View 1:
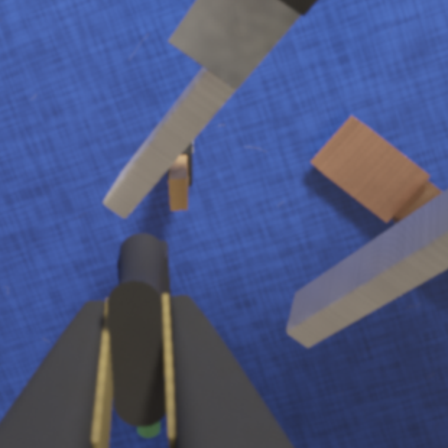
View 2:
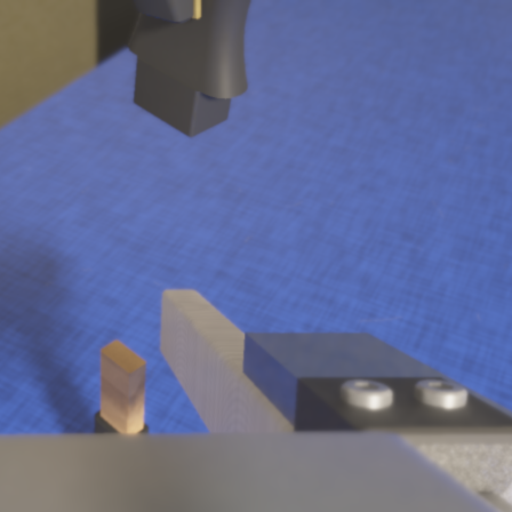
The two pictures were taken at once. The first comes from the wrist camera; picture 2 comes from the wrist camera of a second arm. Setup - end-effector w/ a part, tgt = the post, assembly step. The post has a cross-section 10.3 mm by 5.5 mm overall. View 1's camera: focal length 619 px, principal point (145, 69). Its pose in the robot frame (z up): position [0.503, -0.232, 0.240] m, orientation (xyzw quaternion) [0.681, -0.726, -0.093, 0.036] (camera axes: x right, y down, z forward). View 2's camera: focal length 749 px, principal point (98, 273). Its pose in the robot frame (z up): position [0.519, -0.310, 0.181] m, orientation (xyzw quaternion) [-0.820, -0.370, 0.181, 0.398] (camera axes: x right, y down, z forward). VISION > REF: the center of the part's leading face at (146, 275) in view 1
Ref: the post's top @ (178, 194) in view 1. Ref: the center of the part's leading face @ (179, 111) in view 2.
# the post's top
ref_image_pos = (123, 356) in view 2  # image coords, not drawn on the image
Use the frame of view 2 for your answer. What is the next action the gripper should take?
Swing the part's tail end 3° left and 5° farther from the camera, pivoting on its leading end. Move the part 8.9 mm left and 1.9 mm farther from the camera. Then push it straight on.
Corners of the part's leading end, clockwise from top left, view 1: (120, 242), (167, 240), (172, 308), (125, 310)
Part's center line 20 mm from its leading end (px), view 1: (141, 322)
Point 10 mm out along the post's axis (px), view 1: (177, 207)
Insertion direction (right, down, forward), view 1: [0.07, -0.18, 0.98]
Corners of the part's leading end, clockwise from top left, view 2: (131, 103), (169, 86), (229, 120), (190, 139)
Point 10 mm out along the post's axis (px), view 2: (124, 323)
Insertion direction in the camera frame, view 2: [0.00, 0.79, 0.62]
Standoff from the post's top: 62.2 mm
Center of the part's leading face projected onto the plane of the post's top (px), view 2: (161, 364)
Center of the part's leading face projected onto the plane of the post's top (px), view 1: (161, 171)

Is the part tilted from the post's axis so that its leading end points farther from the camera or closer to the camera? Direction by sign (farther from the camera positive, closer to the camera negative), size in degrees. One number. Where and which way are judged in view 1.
6

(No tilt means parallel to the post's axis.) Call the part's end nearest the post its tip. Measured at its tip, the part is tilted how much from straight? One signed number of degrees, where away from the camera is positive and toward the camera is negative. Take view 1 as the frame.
+6°

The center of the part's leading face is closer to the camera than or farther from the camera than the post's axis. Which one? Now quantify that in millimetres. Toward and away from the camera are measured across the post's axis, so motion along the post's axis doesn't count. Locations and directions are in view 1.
6.9 mm closer
